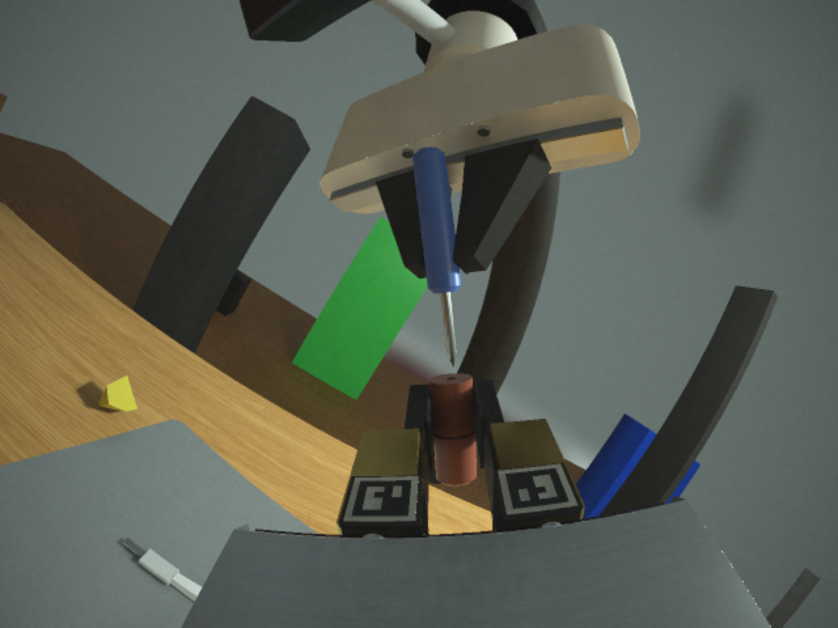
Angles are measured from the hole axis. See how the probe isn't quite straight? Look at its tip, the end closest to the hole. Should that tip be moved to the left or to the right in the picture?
Left
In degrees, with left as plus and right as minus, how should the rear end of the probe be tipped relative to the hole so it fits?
-2°
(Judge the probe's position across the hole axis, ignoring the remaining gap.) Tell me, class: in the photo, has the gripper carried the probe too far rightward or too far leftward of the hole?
It has carried it too far rightward.
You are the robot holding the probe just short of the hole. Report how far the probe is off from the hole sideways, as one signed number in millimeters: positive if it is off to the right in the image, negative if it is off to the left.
+1.2 mm
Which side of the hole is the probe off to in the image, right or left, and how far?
Right, 1.2 mm
